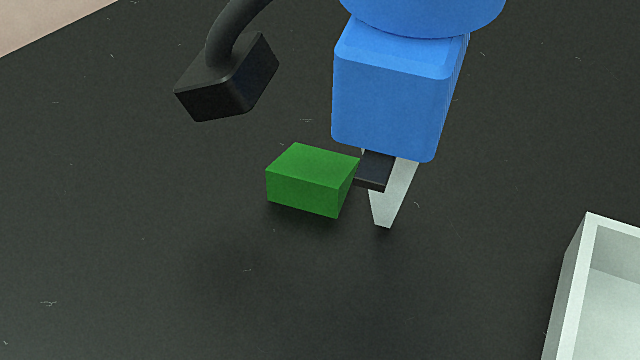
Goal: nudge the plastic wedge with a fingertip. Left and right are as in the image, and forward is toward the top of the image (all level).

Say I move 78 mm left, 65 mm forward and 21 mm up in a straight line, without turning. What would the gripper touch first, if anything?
The plastic wedge
